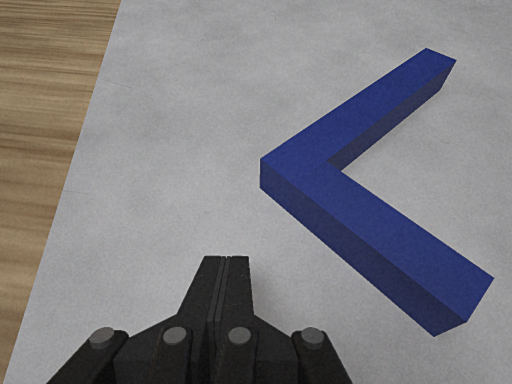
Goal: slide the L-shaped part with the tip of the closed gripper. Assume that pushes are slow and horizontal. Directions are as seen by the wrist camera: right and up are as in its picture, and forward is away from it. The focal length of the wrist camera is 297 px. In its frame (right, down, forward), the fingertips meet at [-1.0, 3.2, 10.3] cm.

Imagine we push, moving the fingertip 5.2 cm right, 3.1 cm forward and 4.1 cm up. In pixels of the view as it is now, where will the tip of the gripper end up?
[348, 172]

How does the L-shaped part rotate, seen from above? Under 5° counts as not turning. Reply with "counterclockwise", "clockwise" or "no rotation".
no rotation

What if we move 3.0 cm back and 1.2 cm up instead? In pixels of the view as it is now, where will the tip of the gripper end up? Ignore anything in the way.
[215, 274]

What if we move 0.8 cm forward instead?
[229, 277]
